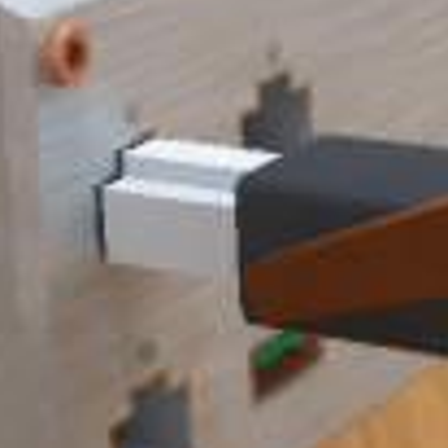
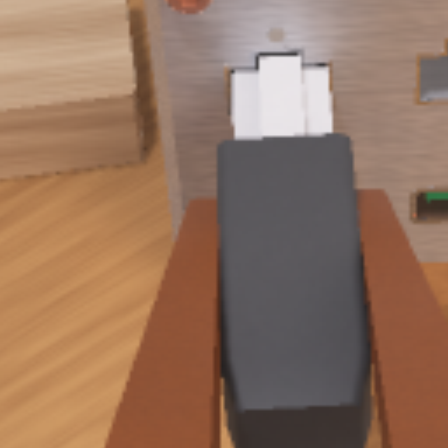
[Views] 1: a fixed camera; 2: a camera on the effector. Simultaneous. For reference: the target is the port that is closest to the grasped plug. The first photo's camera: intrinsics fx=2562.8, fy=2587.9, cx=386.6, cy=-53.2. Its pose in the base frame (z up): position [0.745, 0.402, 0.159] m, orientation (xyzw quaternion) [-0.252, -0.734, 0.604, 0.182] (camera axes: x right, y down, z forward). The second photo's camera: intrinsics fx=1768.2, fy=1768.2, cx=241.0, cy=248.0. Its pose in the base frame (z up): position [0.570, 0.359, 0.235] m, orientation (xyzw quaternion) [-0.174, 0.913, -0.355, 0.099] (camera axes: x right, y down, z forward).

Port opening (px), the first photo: (137, 204)
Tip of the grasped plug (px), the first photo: (140, 205)
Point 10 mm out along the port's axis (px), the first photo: (231, 218)
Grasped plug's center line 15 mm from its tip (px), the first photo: (282, 226)
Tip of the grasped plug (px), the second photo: (281, 89)
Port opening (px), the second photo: (279, 87)
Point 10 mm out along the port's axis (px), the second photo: (282, 143)
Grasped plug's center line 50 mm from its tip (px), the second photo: (298, 411)
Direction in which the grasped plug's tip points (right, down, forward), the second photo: [-0.02, -0.73, 0.68]
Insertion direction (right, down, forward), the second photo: [-0.02, -0.73, 0.68]
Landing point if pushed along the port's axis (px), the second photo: (281, 88)
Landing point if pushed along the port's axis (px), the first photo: (138, 205)
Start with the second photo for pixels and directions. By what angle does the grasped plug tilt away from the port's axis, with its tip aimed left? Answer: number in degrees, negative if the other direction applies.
0
